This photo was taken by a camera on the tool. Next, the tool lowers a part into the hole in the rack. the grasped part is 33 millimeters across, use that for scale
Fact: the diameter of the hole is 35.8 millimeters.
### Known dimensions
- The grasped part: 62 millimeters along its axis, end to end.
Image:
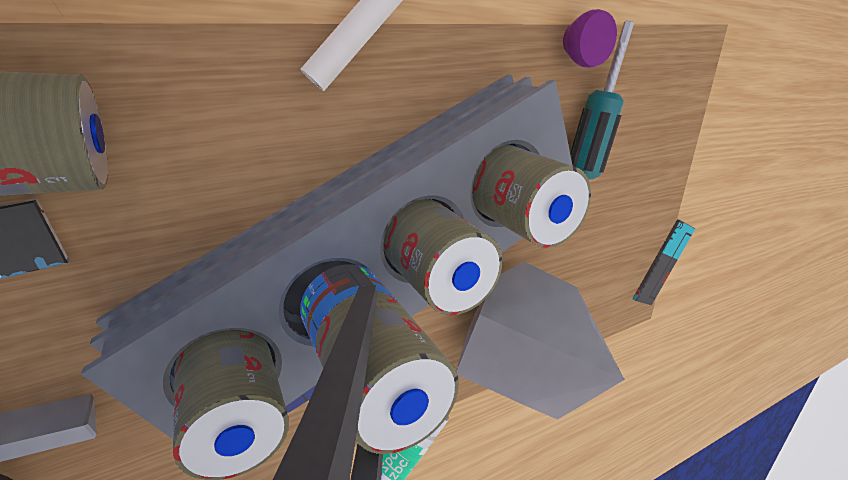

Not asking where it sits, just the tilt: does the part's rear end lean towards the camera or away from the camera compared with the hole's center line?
towards
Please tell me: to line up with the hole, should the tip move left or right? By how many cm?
0.40 cm left
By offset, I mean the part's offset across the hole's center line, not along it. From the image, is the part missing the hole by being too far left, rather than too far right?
No
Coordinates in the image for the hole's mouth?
(331, 303)
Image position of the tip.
(342, 302)
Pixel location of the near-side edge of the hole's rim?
(311, 269)
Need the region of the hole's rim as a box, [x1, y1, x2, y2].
[284, 262, 374, 342]
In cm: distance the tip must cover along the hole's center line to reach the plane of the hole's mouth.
0.17 cm
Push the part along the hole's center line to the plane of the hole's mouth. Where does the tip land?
(341, 300)
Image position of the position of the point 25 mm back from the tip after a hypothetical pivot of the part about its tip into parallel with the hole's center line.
(364, 338)
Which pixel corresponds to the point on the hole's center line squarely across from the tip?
(332, 305)
